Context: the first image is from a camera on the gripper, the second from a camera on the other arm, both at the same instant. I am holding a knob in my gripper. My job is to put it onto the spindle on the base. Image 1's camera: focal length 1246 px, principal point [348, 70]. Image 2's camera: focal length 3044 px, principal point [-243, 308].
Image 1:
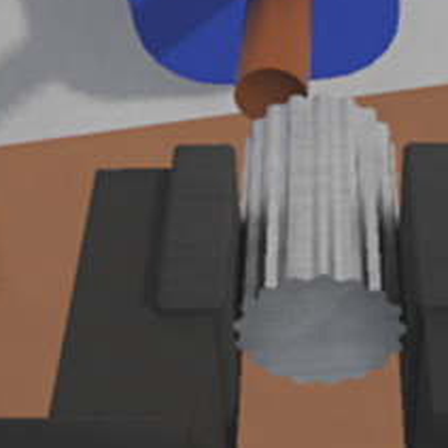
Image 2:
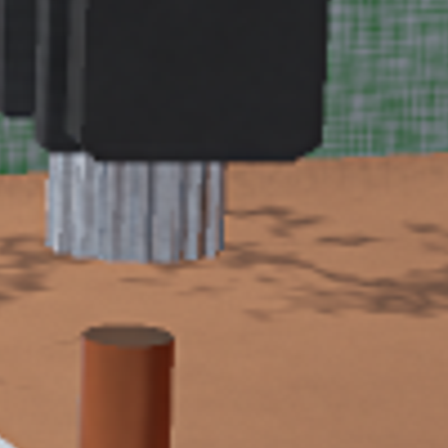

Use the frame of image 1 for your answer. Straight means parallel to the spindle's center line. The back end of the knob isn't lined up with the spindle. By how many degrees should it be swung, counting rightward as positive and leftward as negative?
-2°
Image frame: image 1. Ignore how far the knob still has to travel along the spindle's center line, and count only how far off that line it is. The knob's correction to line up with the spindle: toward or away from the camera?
Toward
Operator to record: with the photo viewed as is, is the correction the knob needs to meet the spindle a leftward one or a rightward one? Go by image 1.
Leftward
